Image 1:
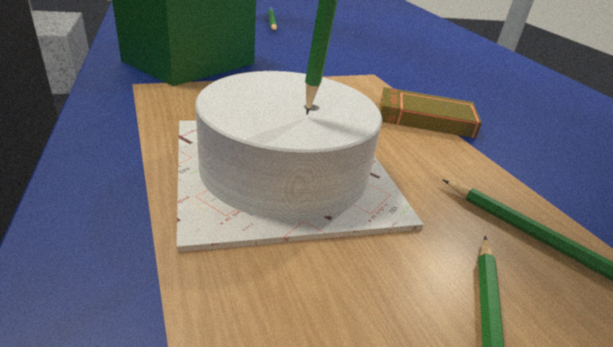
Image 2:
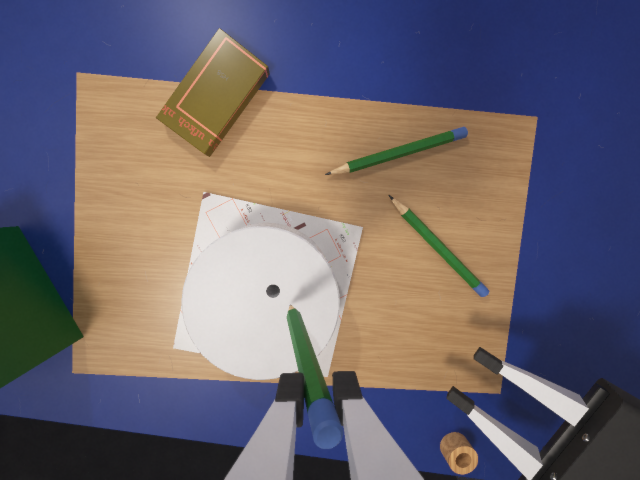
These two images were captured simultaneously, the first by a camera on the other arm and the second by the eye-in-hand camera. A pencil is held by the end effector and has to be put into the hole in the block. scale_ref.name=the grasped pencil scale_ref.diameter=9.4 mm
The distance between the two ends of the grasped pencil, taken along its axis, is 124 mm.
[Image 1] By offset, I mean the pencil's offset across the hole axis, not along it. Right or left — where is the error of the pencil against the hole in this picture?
Left

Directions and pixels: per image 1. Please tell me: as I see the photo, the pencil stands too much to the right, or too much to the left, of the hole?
Too much to the left

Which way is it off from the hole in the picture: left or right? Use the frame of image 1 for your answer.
Left

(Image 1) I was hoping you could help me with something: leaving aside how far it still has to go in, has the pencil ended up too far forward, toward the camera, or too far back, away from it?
forward

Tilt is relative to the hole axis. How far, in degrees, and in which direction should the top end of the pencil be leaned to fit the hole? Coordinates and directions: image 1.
3° to the left

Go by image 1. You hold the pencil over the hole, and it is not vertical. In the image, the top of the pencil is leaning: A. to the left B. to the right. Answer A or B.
B

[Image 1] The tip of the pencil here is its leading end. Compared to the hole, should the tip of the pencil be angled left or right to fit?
Right.

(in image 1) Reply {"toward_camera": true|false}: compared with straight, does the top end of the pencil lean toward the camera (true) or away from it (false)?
{"toward_camera": true}
